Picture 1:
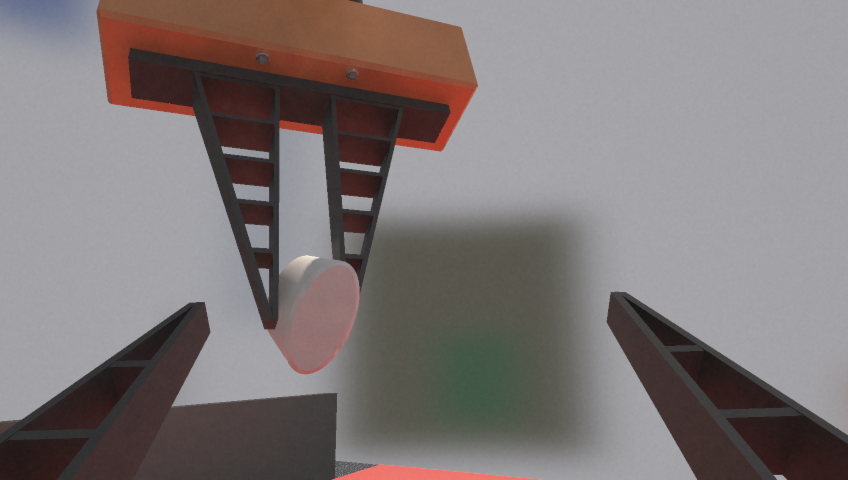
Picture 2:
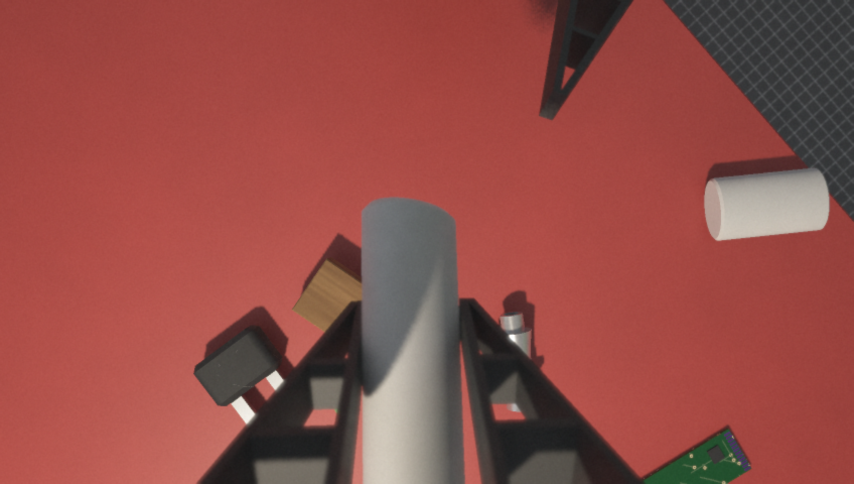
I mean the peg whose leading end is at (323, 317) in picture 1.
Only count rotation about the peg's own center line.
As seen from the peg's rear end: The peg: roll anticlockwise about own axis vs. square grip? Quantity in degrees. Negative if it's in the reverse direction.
18
